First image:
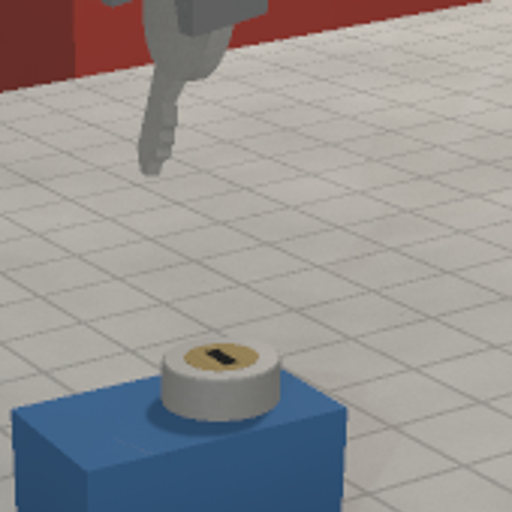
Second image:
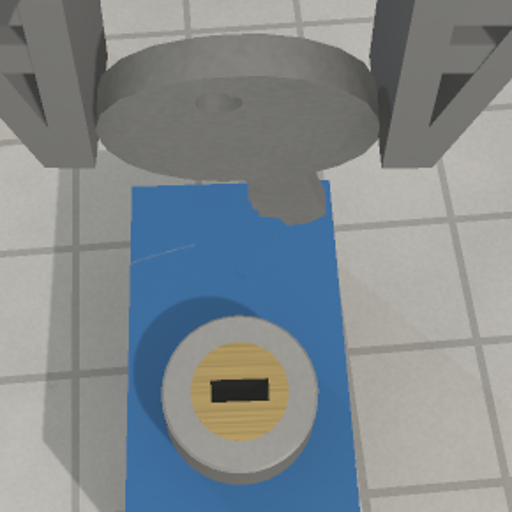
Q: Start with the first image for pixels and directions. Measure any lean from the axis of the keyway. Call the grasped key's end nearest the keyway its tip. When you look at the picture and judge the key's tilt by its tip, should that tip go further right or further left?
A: The tip should go further right.

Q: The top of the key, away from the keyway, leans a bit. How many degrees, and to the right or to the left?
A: 13° to the right

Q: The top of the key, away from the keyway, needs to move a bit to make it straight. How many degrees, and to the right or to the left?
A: 13° to the left

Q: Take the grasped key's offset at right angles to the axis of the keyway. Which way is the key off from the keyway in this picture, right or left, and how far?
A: Left, 13.1 mm

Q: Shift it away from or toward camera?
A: Toward

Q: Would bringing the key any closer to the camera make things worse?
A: No

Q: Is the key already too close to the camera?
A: No

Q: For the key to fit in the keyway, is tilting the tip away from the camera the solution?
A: No

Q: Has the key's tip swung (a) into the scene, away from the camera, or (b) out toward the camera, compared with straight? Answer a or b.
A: a

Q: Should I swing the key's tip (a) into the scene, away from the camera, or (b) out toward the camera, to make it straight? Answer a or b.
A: b
